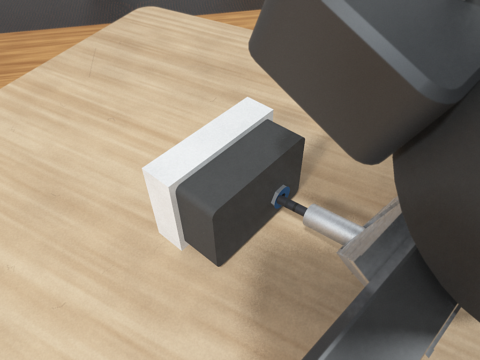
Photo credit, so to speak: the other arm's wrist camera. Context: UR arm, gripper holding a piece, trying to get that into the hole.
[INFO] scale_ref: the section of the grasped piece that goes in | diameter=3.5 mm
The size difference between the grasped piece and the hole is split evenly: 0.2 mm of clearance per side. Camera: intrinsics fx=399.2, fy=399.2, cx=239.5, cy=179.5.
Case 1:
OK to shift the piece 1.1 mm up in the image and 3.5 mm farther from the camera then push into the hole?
No. Swing the piece's tail end 4° down in the image and 5° farther from the camera, pivoting on its tip. Then make that move, and push it straight in.
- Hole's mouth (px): [282, 197]
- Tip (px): [278, 198]
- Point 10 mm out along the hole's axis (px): [303, 210]
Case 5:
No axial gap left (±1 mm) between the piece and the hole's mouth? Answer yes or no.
Yes
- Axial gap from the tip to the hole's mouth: 0.3 mm
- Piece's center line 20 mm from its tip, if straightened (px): [323, 226]
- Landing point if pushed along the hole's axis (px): [277, 198]
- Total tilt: 7°
